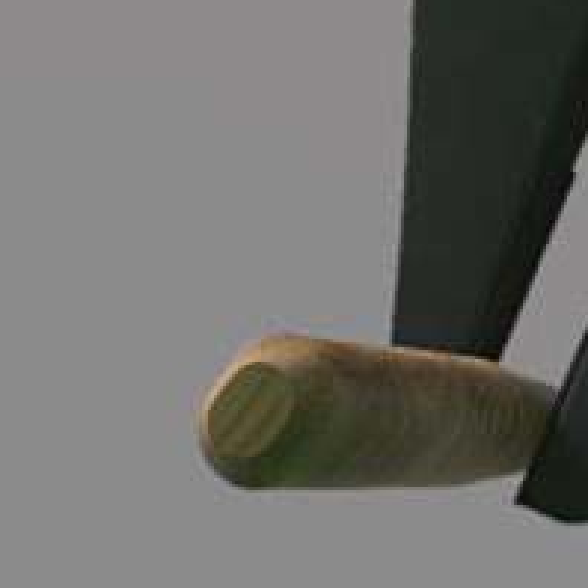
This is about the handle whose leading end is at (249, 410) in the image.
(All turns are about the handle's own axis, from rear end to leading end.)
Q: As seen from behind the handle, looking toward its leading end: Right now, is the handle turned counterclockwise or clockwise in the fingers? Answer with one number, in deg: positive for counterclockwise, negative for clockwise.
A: 18
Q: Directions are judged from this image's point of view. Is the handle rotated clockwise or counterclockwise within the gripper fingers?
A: Clockwise
